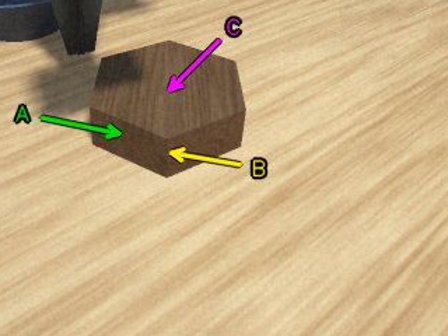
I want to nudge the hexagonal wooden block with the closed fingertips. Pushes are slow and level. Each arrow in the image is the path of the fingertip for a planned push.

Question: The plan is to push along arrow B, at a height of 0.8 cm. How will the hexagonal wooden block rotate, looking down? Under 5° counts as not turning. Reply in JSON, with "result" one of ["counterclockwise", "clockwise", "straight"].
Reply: {"result": "clockwise"}
